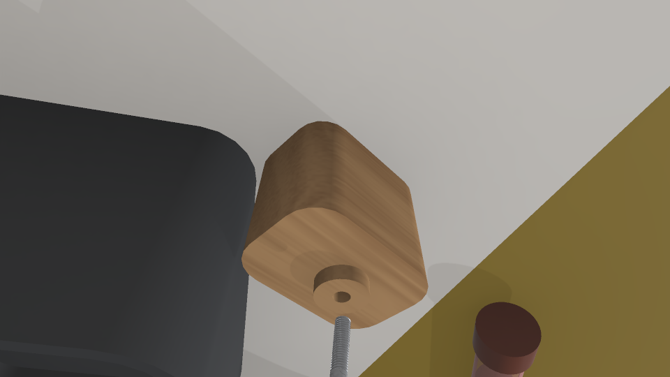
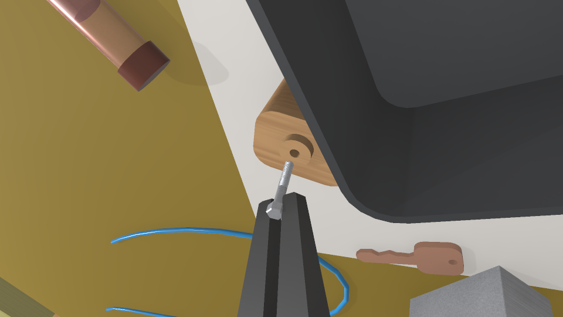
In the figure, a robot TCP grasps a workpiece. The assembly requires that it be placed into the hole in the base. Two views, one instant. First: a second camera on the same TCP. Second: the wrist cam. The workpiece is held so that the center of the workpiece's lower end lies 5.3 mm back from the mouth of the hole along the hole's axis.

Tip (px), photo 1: [343, 320]
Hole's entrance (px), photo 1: [341, 297]
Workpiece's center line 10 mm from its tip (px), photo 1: [339, 368]
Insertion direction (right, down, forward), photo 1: [0.02, -0.64, 0.77]
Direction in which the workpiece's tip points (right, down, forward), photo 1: [0.08, -0.55, 0.83]
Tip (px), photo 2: [289, 163]
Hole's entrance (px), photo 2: [294, 153]
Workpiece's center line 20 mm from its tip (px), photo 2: [275, 211]
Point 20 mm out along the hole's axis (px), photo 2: [274, 195]
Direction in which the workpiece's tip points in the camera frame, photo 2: [0.21, -0.68, 0.70]
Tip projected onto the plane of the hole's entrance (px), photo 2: [294, 153]
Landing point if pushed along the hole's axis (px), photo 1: [343, 297]
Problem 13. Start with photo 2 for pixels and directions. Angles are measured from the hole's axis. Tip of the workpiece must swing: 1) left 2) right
2
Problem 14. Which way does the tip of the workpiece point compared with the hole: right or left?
Left
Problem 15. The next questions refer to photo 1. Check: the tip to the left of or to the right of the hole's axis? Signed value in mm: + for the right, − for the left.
+0.3
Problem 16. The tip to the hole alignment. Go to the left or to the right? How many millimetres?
Left, 0.3 mm
